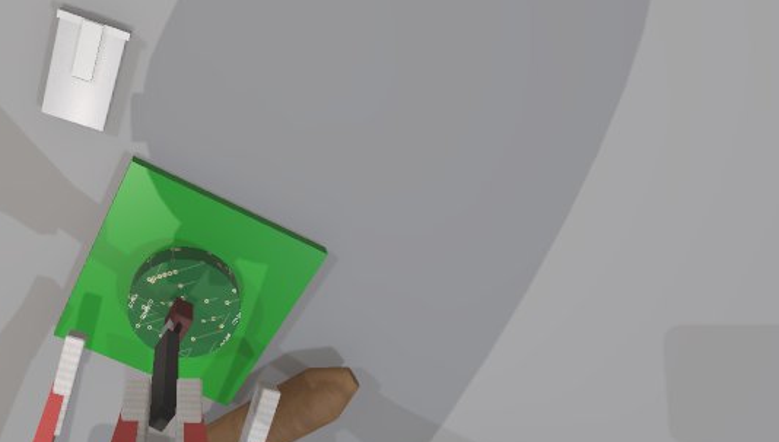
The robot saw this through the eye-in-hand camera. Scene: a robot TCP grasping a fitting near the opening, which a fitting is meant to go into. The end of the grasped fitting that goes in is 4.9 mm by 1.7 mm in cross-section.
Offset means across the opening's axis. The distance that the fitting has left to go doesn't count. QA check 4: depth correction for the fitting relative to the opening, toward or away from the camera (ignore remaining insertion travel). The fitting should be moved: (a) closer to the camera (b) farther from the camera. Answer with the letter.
b
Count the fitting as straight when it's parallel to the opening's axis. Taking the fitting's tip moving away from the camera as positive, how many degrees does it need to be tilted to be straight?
-4°
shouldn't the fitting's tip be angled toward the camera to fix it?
yes
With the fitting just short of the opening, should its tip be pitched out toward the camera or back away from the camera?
Out toward the camera
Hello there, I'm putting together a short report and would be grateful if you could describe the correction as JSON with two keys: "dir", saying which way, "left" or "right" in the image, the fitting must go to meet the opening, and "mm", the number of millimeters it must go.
{"dir": "right", "mm": 3}
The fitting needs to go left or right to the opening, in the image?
Right
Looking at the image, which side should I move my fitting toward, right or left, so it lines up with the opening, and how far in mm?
Right, 3 mm
